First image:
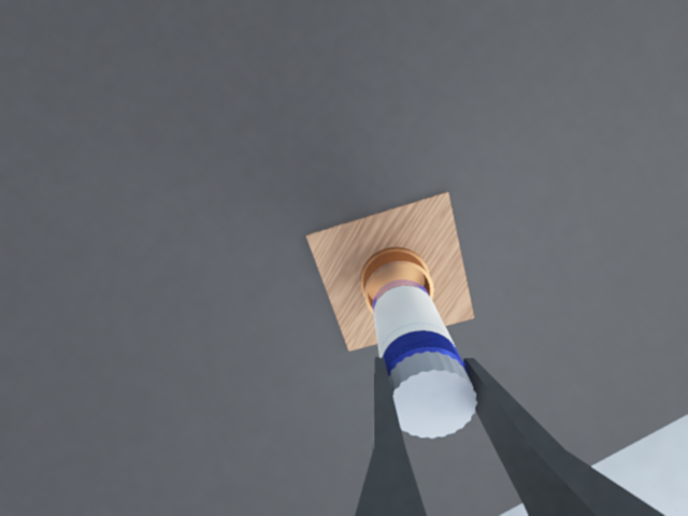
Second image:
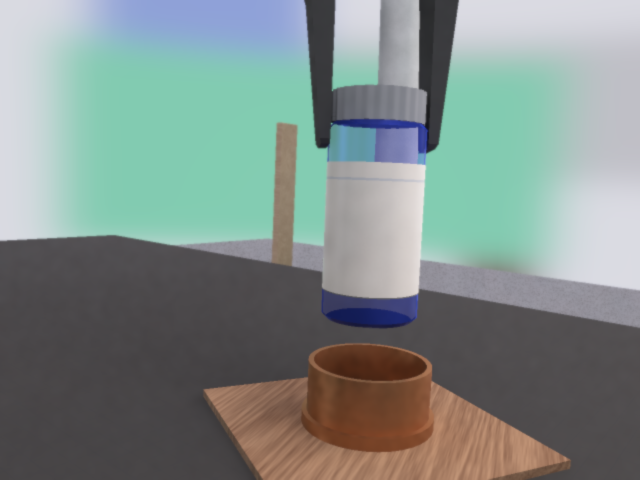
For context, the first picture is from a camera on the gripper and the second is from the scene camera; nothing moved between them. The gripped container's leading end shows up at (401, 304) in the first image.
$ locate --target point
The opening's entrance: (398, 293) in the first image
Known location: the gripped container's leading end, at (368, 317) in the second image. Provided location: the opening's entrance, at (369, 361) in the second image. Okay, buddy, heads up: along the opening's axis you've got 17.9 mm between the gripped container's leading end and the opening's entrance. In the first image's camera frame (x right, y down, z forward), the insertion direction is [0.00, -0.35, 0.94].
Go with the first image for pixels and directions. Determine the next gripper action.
It's lined up and straight, so push it straight in.
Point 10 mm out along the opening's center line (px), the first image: (401, 299)
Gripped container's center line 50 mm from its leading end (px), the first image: (415, 349)
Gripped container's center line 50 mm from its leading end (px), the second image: (374, 193)
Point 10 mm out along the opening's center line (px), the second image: (371, 337)
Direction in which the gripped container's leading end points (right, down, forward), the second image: [-0.04, 0.99, 0.10]
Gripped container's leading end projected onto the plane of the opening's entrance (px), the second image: (366, 360)
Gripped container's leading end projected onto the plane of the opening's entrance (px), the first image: (397, 292)
